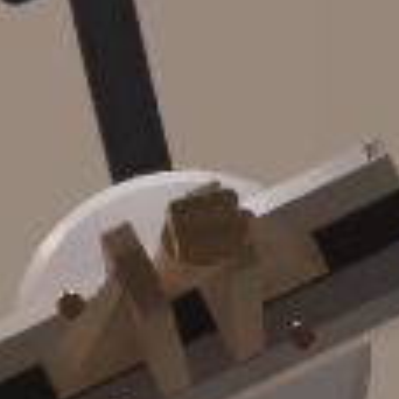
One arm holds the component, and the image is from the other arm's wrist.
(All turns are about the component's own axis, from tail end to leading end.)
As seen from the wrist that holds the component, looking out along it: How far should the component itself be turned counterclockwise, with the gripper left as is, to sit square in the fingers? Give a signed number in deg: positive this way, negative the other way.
-14
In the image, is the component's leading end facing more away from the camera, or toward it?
Toward
